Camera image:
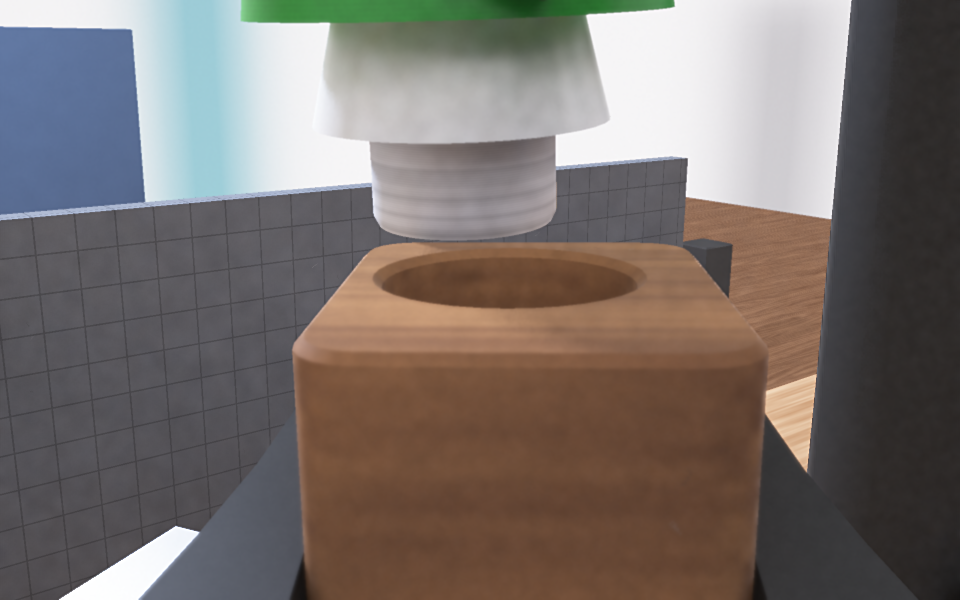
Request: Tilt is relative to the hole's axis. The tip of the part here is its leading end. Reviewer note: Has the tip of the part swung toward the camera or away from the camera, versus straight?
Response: The tip has swung 4° away from the camera.
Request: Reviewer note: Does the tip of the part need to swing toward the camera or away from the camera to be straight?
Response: The tip needs to swing 4° toward the camera.
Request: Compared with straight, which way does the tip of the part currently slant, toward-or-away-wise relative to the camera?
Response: Away from the camera
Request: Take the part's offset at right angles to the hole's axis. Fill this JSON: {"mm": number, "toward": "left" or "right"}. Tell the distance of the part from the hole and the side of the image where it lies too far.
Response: {"mm": 5.5, "toward": "left"}
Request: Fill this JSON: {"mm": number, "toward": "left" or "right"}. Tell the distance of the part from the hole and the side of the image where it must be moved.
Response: {"mm": 5.5, "toward": "right"}
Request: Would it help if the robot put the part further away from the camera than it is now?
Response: No
